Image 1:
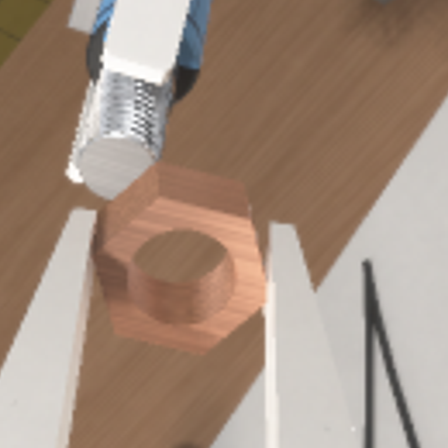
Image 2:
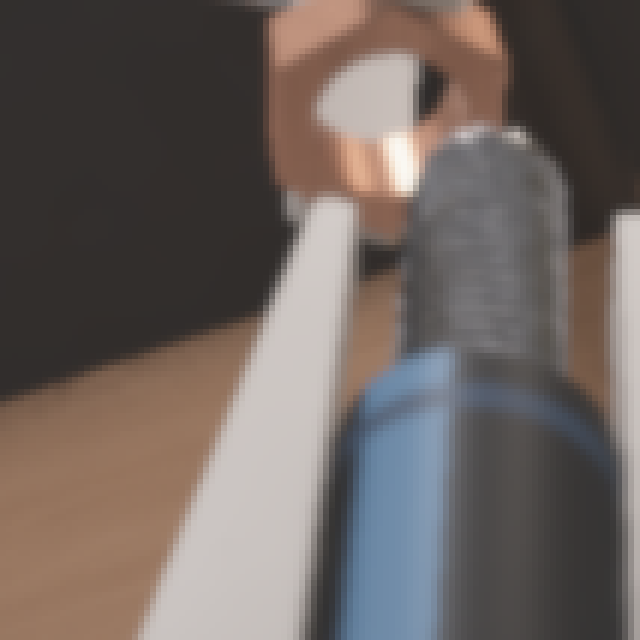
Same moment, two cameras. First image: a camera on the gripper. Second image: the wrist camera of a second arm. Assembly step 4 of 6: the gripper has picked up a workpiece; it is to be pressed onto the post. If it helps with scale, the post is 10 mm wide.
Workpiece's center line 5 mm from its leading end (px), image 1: (180, 260)
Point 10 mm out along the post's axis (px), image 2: (490, 108)
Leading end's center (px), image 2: (391, 125)
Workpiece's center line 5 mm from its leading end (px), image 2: (383, 94)
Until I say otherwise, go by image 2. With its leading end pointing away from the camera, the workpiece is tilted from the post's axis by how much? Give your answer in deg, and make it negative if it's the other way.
-6
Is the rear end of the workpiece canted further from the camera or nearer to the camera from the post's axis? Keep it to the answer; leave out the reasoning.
Further
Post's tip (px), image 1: (117, 168)
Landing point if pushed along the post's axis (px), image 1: (193, 139)
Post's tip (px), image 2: (487, 192)
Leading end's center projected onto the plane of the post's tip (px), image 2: (374, 284)
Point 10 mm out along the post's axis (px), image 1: (105, 217)
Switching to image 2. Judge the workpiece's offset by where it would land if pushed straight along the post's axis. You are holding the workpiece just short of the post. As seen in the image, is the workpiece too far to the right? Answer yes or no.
No
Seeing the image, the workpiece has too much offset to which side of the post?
The left
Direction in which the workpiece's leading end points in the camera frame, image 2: [0.12, 0.38, -0.92]
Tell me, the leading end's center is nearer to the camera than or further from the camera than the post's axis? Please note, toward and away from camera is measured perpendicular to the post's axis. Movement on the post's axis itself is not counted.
Further
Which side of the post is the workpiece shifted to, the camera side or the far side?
The far side, 7.6 mm.
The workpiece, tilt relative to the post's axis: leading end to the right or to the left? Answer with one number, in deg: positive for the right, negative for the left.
9
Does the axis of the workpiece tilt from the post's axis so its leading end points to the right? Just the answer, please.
Yes
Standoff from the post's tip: 19.2 mm
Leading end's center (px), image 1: (178, 237)
